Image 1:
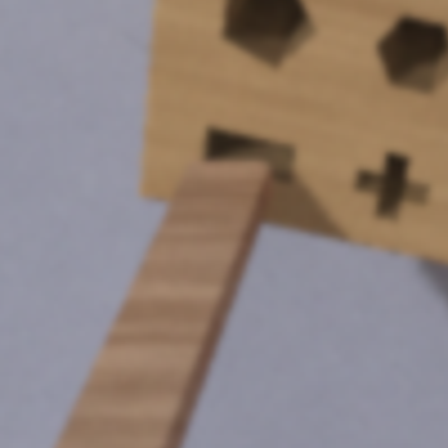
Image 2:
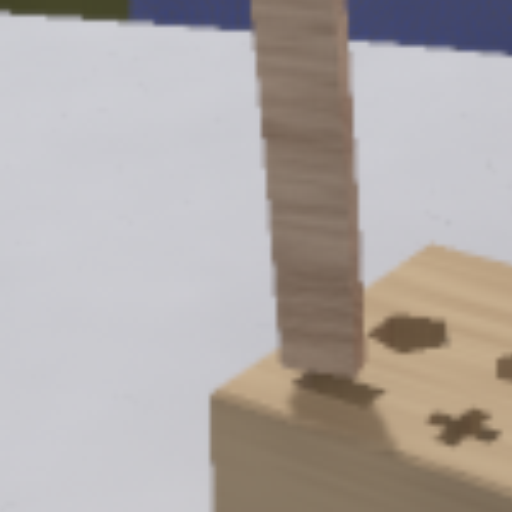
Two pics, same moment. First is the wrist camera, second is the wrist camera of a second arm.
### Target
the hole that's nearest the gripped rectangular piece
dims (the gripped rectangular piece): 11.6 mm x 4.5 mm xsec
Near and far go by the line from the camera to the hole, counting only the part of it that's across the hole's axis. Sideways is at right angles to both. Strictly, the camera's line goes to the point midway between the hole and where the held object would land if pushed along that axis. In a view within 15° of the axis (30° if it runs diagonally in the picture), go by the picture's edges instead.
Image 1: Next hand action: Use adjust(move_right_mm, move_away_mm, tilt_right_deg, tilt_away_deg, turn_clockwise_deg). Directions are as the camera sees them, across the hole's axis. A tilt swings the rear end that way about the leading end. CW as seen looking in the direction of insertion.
adjust(0.9, -2.1, -2, -5, 13)
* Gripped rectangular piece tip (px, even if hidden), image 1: [232, 174]
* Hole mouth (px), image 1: [249, 155]
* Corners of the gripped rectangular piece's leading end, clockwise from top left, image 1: [194, 162], [267, 163], [271, 185], [198, 184]
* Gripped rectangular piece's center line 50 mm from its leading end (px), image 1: [142, 392]
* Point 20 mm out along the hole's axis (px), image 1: [219, 216]
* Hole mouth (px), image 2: [338, 387]
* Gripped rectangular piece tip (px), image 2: [323, 367]
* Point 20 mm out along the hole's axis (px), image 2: [338, 263]
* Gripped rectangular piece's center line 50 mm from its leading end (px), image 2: [301, 47]
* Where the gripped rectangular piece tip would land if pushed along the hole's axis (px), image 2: [323, 389]
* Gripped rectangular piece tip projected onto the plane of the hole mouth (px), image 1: [238, 163]
